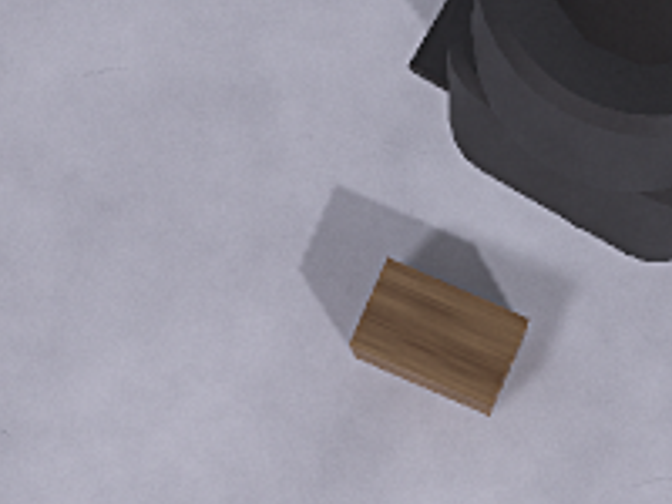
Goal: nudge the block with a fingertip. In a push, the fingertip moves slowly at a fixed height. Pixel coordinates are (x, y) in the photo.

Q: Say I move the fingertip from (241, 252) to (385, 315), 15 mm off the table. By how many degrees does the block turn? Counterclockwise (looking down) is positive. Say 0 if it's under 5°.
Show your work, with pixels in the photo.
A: In the photo, it goes mostly right.
The center of mass is at (439, 338).
The push's line passes through the center of mass.
Pushing right, through the center of mass, slides it with almost no turn.
Answer: 0
